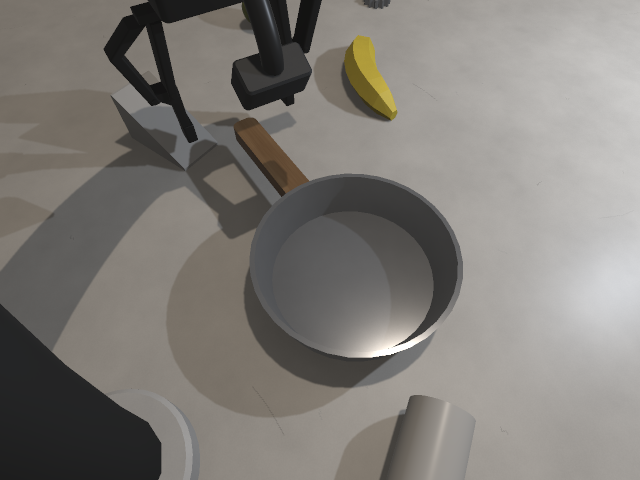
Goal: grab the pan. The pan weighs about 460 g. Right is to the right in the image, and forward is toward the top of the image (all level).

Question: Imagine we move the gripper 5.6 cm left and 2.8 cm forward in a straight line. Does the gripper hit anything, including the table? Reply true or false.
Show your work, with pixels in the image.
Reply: Path of the gripper's tip: (240, 117) to (184, 97)
Height above the table: 2.6 cm to 2.6 cm
After 2.2 cm, a finger hits the wedge at (163, 124).
Answer: true
